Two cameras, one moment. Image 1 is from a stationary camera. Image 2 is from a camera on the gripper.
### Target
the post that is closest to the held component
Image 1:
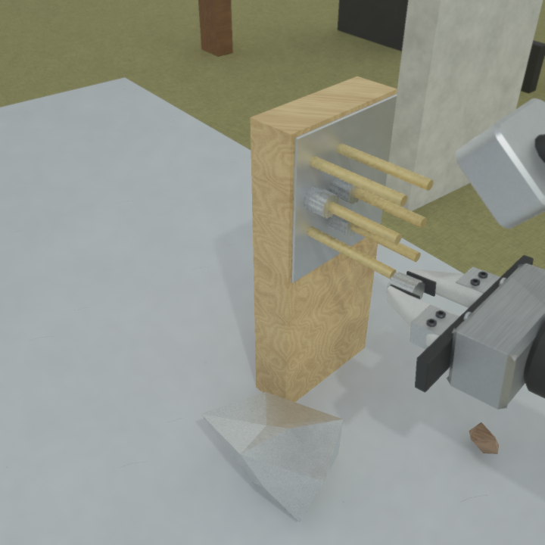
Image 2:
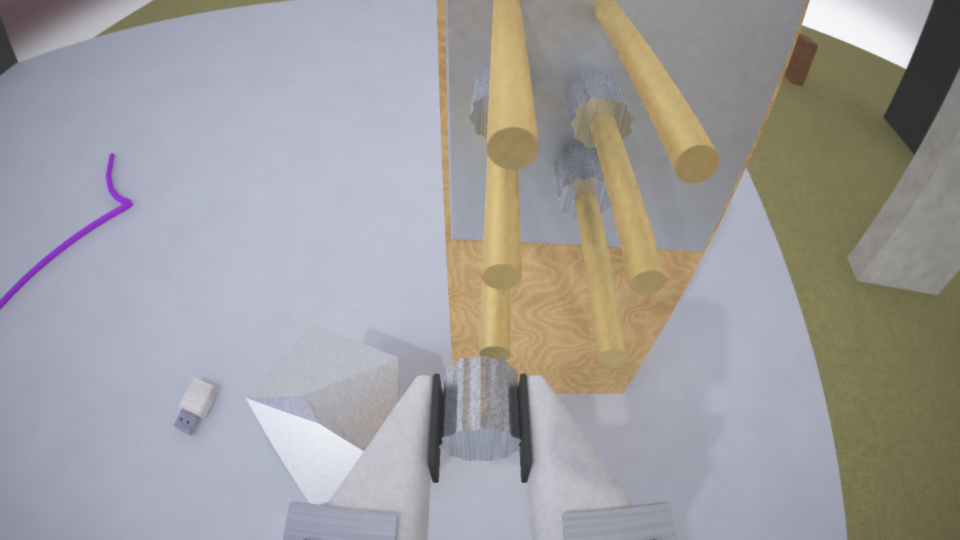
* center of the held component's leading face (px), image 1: (394, 284)
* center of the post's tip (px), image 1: (393, 274)
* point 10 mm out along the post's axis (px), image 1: (408, 282)
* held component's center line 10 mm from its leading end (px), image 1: (410, 291)
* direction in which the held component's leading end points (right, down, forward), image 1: [-0.73, -0.34, 0.60]
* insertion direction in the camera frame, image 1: [-0.70, -0.43, 0.57]
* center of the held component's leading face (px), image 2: (480, 377)
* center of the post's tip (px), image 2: (494, 354)
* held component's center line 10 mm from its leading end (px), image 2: (480, 424)
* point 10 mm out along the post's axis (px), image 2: (493, 403)
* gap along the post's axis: 3.1 mm
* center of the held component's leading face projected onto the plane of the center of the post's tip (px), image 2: (481, 363)
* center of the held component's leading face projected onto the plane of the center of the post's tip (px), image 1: (389, 281)
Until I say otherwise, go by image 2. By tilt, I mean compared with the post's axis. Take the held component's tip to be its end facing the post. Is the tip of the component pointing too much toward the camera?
No
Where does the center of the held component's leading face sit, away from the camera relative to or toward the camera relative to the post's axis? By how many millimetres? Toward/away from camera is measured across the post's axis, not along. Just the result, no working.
away, 3.6 mm
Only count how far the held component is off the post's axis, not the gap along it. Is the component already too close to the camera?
No
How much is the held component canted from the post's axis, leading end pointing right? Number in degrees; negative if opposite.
-2
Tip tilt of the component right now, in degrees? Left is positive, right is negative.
+2°
